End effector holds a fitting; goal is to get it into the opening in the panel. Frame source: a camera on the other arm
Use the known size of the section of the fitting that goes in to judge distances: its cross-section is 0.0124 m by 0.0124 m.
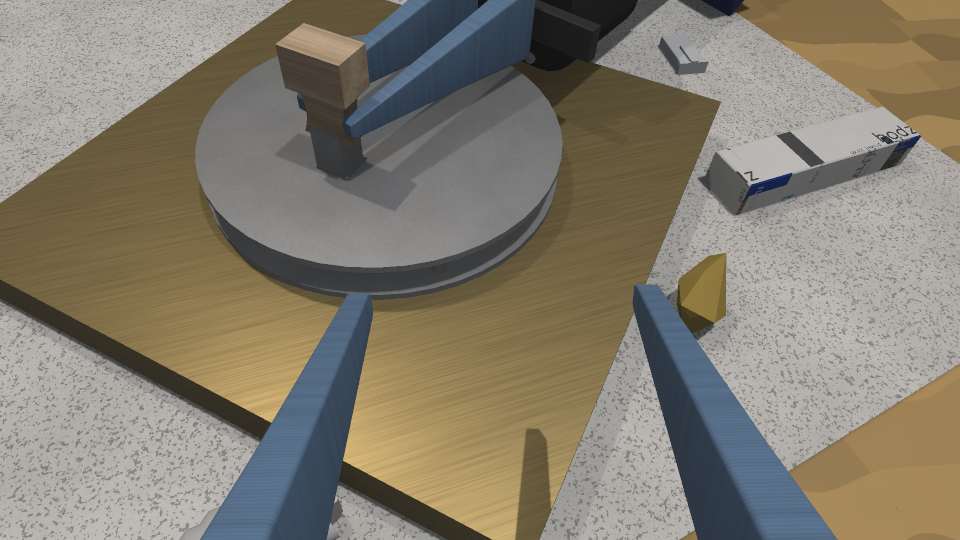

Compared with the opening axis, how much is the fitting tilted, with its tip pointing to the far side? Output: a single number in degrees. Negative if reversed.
0
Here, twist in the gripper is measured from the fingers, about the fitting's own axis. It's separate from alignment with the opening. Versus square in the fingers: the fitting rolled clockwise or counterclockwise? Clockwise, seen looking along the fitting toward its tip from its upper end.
Counterclockwise
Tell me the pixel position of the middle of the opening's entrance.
[342, 162]
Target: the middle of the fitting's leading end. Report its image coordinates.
[340, 163]
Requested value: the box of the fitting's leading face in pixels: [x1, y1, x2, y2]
[318, 149, 362, 177]
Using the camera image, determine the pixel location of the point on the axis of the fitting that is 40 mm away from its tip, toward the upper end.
[325, 70]
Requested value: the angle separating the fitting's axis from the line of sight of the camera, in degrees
49°
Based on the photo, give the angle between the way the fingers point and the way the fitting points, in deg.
90°
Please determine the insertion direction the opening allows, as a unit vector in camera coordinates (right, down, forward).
[-0.04, 0.63, 0.77]
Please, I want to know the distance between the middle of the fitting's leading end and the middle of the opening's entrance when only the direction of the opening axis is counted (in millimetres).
0.1 mm
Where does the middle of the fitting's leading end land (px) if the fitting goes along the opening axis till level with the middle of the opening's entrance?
[340, 163]
